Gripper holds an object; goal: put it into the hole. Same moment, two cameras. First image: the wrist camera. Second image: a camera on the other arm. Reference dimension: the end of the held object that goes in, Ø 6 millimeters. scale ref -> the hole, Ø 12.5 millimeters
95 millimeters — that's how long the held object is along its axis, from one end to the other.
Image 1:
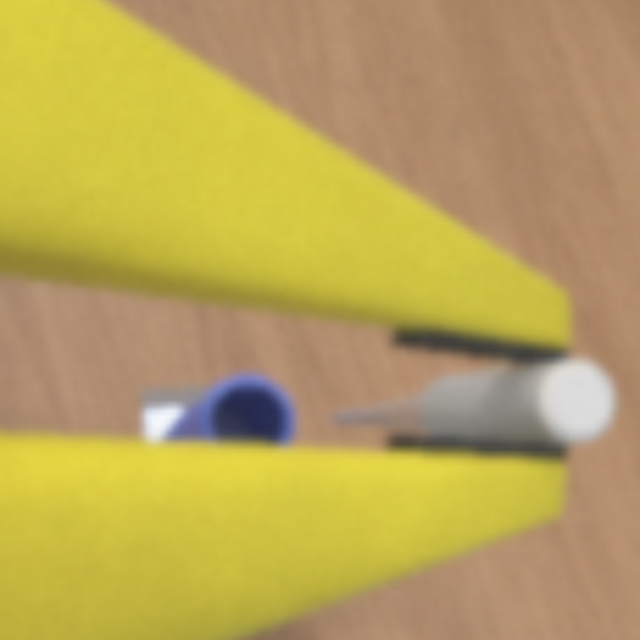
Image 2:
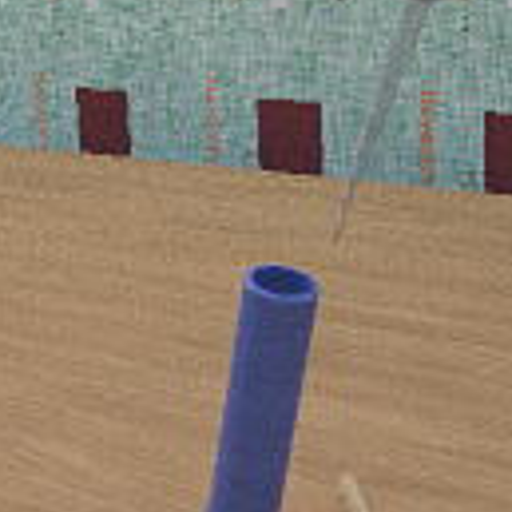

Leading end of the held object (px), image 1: [333, 418]
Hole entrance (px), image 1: [249, 419]
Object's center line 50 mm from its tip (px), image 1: [440, 411]
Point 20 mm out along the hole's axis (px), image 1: [263, 408]
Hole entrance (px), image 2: [282, 281]
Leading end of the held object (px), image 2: [332, 242]
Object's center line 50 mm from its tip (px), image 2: [411, 12]
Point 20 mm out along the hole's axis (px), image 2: [297, 191]
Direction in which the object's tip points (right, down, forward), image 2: [-0.22, 0.91, 0.35]
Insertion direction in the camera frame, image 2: [-0.08, 0.92, 0.37]
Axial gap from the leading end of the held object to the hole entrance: 6.0 mm
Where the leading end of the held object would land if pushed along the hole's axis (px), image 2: [328, 268]
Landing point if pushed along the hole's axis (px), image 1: [327, 421]

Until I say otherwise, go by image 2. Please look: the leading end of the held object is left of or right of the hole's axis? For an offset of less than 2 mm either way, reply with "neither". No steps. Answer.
Right

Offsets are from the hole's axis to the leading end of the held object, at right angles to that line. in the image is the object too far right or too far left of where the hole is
too far right

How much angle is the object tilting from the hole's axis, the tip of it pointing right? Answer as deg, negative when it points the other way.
-8

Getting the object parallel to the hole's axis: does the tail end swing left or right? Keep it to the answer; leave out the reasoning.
Left

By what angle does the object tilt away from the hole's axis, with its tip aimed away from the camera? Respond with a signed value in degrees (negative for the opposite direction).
-3

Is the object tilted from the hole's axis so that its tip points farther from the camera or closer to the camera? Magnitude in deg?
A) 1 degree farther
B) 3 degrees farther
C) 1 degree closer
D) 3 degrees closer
D

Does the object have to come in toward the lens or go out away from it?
in

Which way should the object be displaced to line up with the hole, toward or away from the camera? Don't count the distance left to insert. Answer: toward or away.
toward

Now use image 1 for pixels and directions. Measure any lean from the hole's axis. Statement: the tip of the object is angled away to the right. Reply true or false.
false
